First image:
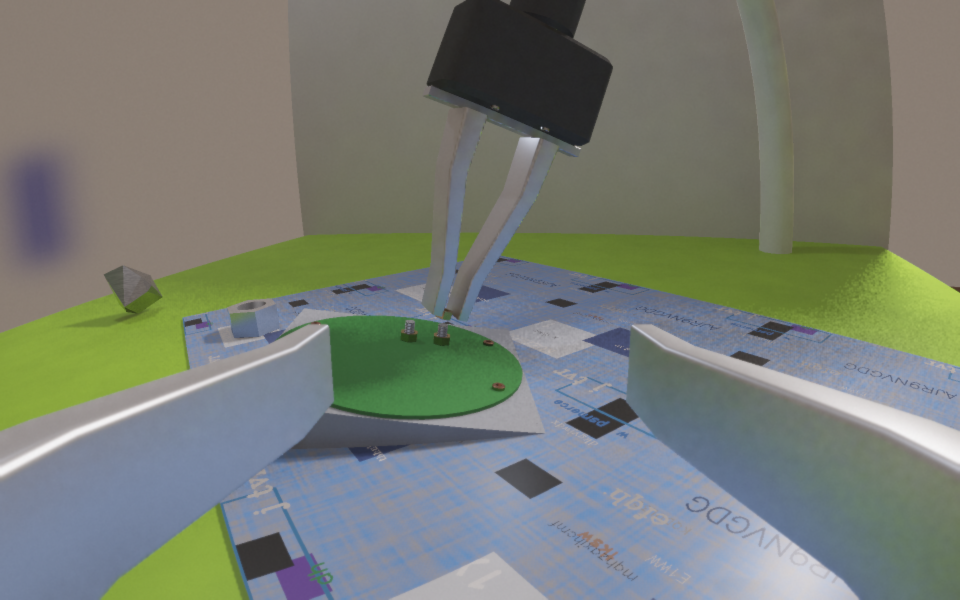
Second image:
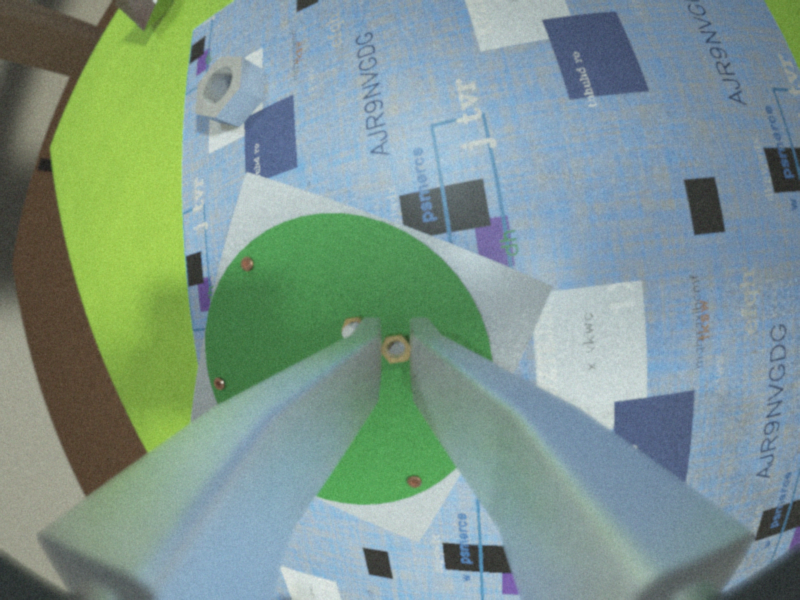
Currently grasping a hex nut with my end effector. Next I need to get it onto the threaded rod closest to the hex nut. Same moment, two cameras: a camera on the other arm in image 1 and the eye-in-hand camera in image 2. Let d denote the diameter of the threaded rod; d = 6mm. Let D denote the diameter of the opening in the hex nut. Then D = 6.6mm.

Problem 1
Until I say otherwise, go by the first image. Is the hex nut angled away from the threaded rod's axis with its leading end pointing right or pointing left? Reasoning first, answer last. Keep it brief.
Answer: Leading end at (442, 317)
10 mm back along its center line: (447, 302)
If it were straight, that would be at (444, 301)
The difference has a component of 3.2 px right
At about 1.67 px/mm, that's 3.2 / 1.67 = 1.9 mm
Its tail end leans asin(1.9 / 10) = 11° that way, so its leading end points left
Final answer: Left

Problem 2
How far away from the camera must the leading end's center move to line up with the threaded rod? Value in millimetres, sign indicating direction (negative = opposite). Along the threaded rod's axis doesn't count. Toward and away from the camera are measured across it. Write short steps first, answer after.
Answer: The first image: leading end at (442, 317), threaded rod at (443, 324)
The second image: leading end at (395, 345), threaded rod at (395, 353)
Let g be the gap along the axis, d the offset away from the first image's camera, and s the offset to the right in the first image
s ≈ -1.0 mm
In the first image it looks 4.2 mm out along the axis: 0.95 g + 0.31 d = 4.2
In the second image it looks -2.4 mm out along the axis: 0.34 g - 0.92 d - 0.21 s = -2.4
Solving: g = 3.1 mm, d = 4.0 mm
Final answer: -4.0

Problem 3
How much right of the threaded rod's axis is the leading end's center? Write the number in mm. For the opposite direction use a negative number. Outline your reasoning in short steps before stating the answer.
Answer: Leading end at (442, 317), threaded rod at (443, 324)
Gap along the axis ≈ 3.1 mm
Pushed straight on, it lands at (441, 322)
Its miss has a component of 1.6 px left
Scale that way ≈ 1.66 px/mm
Offset = 1.6 / 1.66 = 1.0 mm
Final answer: -1.0

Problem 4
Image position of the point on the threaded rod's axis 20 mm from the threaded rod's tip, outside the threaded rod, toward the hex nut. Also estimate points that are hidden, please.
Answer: (446, 292)

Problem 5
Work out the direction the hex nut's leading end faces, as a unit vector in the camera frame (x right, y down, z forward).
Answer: [-0.31, 0.94, 0.17]

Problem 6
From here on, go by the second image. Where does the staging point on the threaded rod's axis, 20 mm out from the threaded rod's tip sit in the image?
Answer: (383, 370)

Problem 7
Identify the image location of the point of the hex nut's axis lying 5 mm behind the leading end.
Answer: (395, 349)

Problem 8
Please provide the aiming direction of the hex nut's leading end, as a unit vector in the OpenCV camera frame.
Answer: [0.00, -0.14, 0.99]

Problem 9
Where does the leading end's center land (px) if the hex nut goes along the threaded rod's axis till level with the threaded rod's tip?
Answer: (397, 343)

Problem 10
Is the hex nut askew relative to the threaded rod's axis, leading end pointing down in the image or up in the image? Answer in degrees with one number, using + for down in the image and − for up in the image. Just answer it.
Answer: 0

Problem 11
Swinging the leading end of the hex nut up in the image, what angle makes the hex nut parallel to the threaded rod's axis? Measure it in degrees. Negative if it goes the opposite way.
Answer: 0

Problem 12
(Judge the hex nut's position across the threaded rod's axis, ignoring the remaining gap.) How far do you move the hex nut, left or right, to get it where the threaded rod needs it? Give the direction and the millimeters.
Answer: 0.6 mm left
